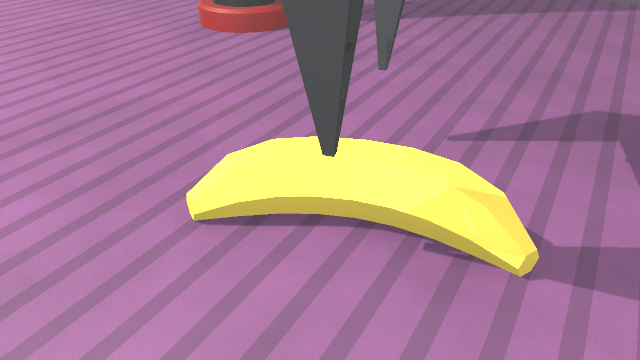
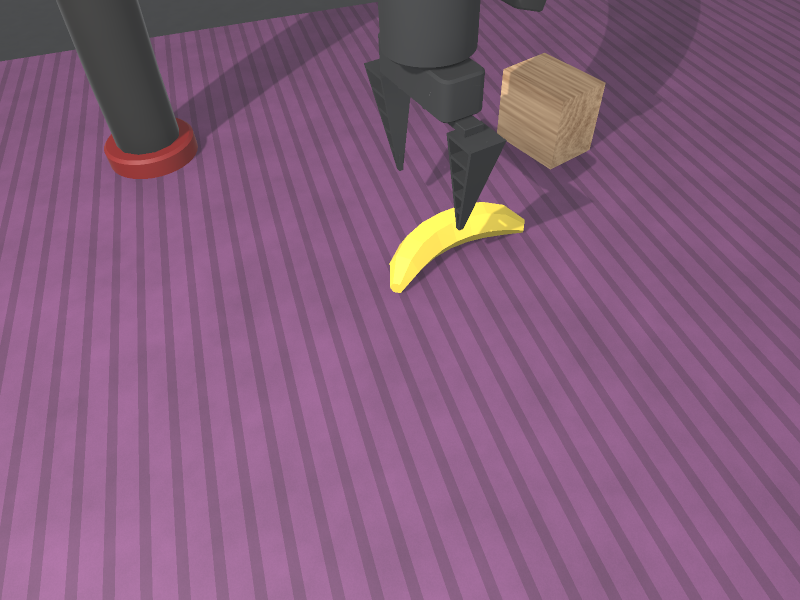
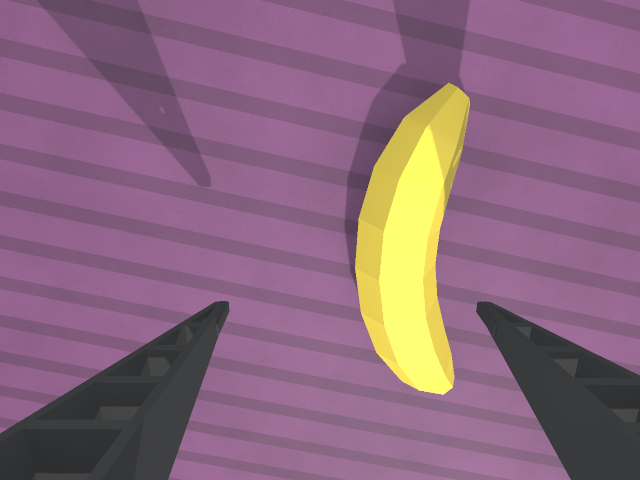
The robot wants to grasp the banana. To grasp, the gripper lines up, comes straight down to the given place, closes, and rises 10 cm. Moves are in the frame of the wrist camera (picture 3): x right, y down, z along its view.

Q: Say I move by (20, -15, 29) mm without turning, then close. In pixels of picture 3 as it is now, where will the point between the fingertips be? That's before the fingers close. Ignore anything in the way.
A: (393, 261)

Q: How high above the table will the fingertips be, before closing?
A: 8 mm

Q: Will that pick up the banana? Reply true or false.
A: true

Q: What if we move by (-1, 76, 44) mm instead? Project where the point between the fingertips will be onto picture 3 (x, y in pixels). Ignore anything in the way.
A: (342, 454)
